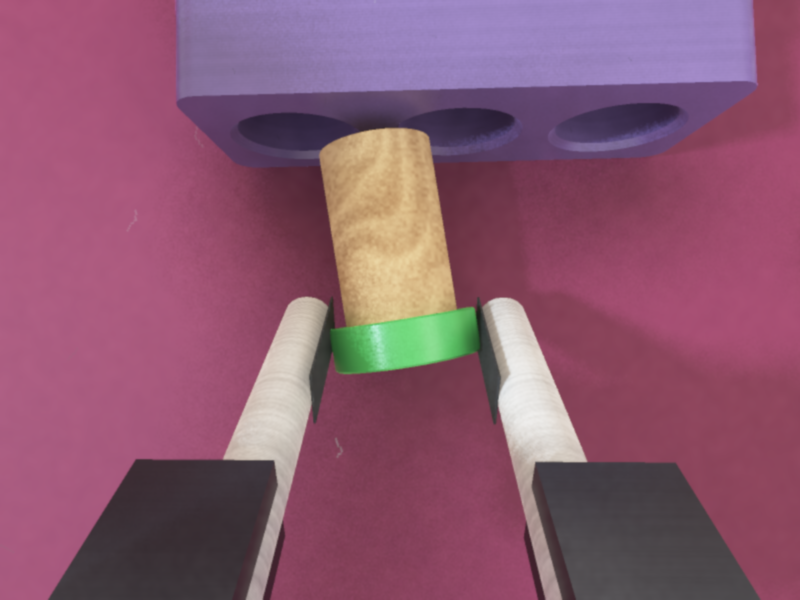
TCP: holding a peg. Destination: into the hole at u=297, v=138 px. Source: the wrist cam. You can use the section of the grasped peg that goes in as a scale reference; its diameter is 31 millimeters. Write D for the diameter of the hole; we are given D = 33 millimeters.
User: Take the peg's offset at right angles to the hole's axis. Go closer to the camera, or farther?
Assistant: Farther.
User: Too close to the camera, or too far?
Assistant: Too close.
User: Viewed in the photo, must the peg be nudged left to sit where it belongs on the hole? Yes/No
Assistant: Yes
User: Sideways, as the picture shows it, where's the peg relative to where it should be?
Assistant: Too far right
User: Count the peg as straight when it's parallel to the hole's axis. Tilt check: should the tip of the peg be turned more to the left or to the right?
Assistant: right
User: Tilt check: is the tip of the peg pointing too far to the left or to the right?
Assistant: left
